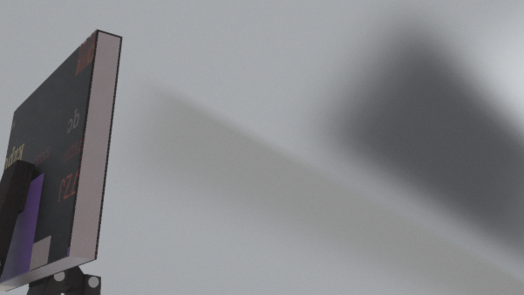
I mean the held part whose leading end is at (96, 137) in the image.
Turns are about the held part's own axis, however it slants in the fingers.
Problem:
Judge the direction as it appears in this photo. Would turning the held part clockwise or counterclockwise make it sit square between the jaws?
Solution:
clockwise
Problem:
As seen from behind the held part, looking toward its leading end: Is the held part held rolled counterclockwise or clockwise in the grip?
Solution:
clockwise
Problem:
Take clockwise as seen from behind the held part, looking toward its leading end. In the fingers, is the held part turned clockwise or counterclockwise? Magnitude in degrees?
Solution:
clockwise, 5 degrees
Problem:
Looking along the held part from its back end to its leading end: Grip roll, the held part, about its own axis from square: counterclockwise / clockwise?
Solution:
clockwise
